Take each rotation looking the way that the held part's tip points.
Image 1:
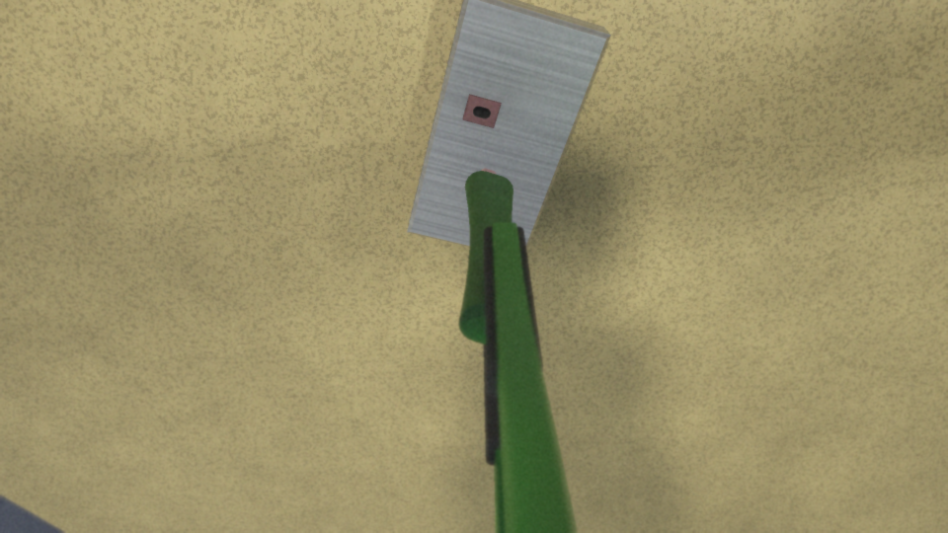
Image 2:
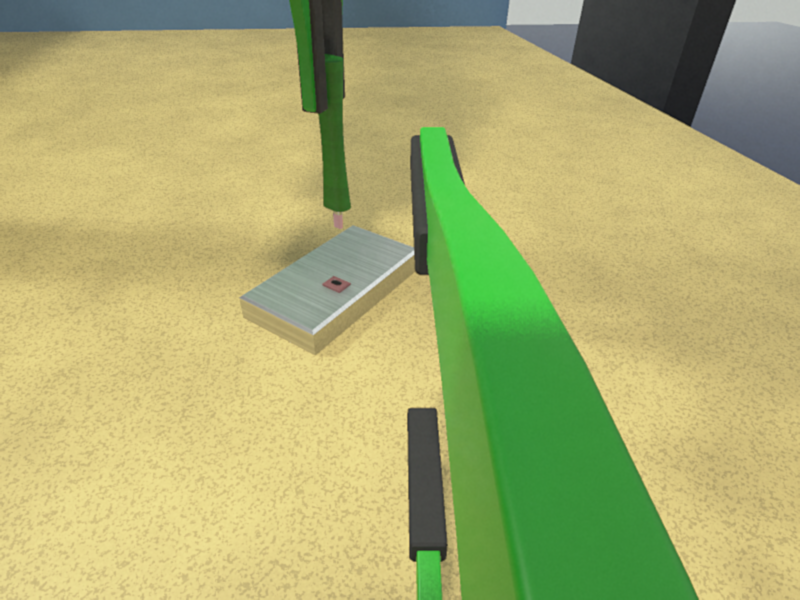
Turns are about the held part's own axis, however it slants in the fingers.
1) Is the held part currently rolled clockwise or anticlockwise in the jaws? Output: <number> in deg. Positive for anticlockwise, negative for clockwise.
-18.0
